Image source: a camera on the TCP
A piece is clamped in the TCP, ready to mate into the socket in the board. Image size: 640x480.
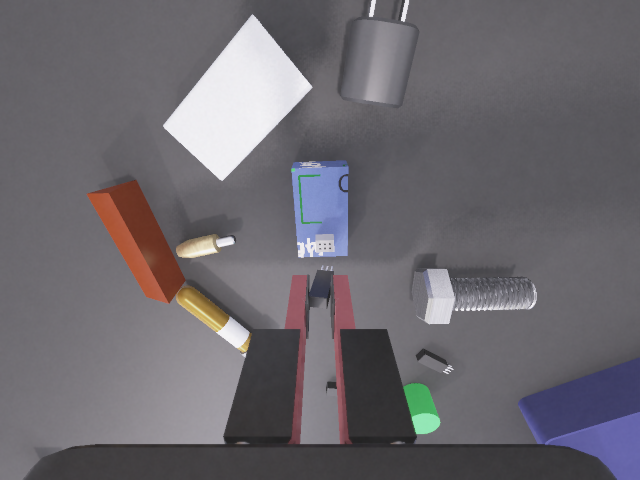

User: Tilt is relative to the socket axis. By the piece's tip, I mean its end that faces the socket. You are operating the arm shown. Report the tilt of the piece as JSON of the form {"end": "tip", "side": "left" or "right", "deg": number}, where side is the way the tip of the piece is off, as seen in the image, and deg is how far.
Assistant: {"end": "tip", "side": "right", "deg": 10}

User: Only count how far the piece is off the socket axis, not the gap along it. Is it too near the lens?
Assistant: No

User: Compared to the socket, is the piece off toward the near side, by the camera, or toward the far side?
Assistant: Toward the far side, 12 mm.

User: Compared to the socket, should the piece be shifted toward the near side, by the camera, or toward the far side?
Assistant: Toward the near side, 12 mm.

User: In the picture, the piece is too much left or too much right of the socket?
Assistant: Too much right
